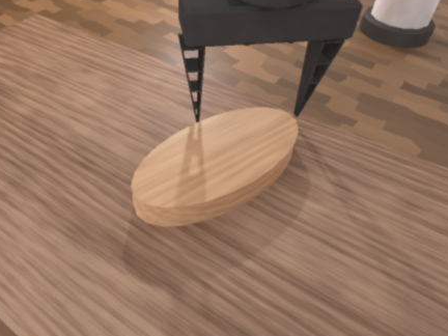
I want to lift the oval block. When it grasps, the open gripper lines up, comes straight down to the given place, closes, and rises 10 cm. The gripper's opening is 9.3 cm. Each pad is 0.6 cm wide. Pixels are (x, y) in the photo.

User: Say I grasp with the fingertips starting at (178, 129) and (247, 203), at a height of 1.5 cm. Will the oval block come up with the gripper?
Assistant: Yes
